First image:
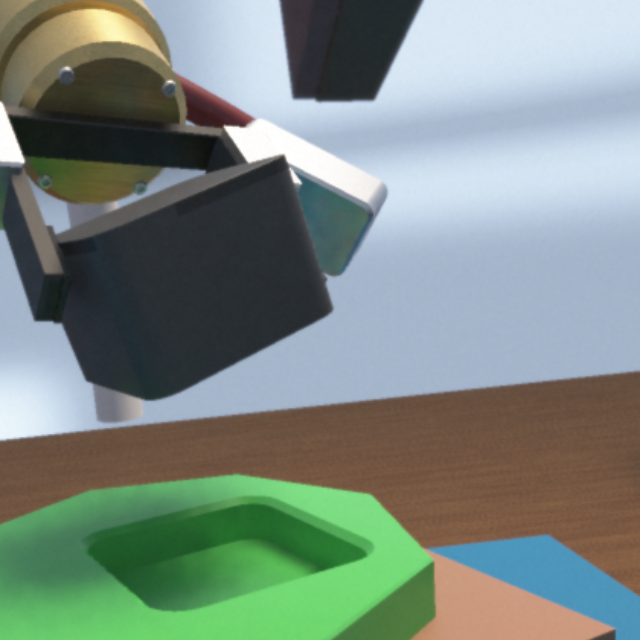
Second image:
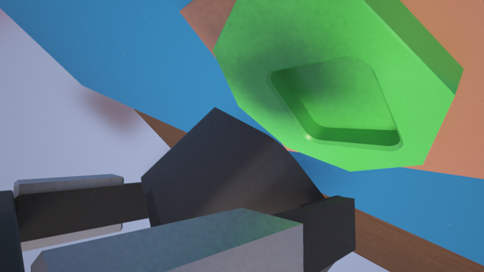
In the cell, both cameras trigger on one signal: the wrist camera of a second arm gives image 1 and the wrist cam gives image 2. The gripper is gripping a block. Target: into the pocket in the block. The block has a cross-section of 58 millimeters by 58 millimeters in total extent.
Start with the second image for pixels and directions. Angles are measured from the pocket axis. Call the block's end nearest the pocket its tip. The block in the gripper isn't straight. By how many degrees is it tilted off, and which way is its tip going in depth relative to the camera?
12°, tip toward the camera
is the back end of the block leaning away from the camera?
yes
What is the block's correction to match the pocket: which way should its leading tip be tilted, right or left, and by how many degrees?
Left, 12 degrees
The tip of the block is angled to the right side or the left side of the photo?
It is angled to the right side.
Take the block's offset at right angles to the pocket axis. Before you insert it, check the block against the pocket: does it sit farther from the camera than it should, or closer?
Closer
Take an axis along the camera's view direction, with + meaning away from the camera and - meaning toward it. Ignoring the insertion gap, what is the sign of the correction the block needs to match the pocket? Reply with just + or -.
+
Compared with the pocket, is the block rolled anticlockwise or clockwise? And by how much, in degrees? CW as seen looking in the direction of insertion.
0°
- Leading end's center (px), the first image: (202, 345)
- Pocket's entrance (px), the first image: (219, 543)
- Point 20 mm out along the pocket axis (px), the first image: (212, 471)
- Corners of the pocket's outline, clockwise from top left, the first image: (78, 538), (257, 494), (381, 549), (164, 614)
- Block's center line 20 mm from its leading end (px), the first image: (177, 278)
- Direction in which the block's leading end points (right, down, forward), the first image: [0.35, 0.89, 0.30]
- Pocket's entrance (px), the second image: (329, 110)
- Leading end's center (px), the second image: (278, 167)
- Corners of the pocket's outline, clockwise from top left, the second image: (263, 75), (363, 57), (402, 150), (309, 141)
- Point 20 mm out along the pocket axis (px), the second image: (312, 138)
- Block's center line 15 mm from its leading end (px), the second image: (252, 194)
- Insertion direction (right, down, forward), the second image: [0.54, -0.75, 0.39]
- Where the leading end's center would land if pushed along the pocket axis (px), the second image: (330, 83)
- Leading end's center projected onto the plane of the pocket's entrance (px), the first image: (217, 517)
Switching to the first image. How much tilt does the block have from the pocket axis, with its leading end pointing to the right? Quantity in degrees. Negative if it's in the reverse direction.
15
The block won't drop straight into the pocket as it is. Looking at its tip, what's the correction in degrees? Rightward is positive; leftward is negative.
-15°
